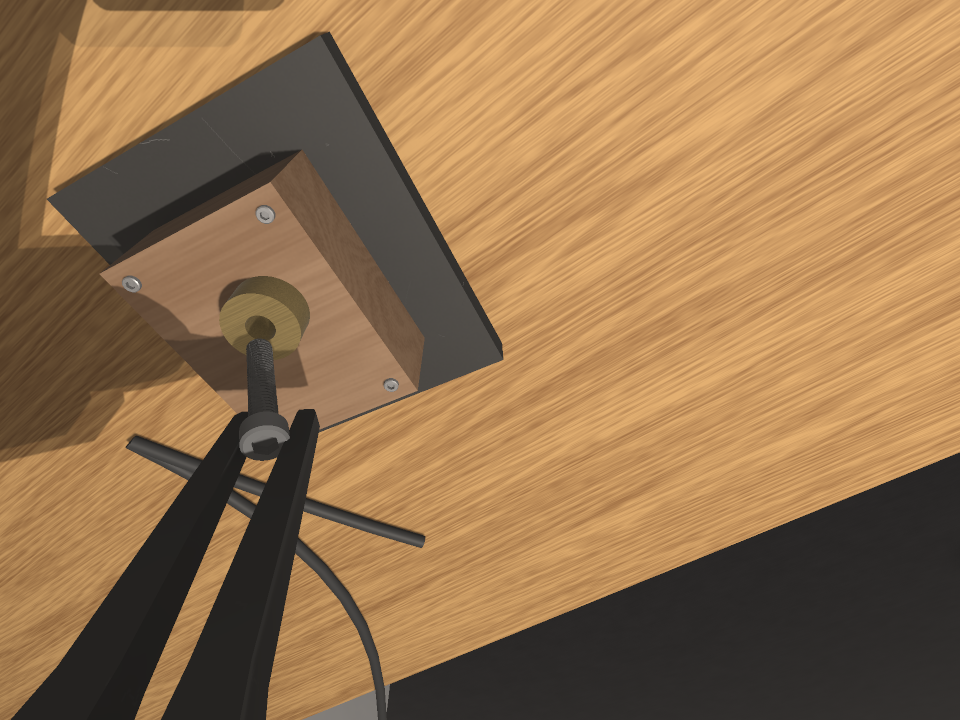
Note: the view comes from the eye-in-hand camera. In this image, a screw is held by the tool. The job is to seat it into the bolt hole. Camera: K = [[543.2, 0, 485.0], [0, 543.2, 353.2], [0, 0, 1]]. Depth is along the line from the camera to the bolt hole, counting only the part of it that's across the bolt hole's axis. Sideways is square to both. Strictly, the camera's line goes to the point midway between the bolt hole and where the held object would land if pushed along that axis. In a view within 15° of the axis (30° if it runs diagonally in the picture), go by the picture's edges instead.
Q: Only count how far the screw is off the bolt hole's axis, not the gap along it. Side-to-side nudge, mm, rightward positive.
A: -2.1 mm

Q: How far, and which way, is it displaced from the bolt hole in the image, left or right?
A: 2.1 mm right

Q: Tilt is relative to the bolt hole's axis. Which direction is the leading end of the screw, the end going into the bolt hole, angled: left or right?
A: left

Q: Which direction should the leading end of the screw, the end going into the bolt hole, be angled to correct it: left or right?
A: right

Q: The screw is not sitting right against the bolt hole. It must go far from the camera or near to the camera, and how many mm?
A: Near to the camera, by 2.6 mm.

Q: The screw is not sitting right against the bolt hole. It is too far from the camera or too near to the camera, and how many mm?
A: Too far from the camera, by 2.6 mm.

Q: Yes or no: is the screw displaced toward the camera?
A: No
